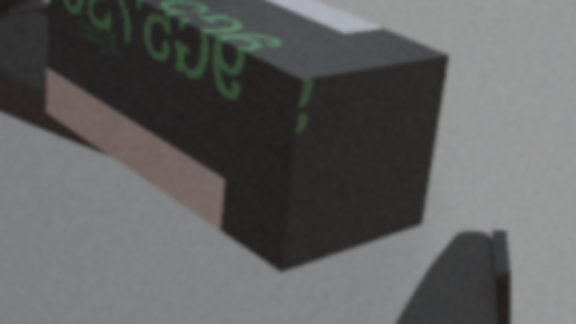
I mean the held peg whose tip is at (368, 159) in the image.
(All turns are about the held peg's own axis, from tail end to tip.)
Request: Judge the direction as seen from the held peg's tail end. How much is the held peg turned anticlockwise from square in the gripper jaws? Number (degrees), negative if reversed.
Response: +6
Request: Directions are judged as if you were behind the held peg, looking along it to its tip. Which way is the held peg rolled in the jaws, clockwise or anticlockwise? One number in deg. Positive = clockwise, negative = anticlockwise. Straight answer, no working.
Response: -6
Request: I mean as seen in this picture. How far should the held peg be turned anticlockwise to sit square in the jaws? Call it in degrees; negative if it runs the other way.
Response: +6
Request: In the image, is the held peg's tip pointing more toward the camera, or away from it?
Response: Toward
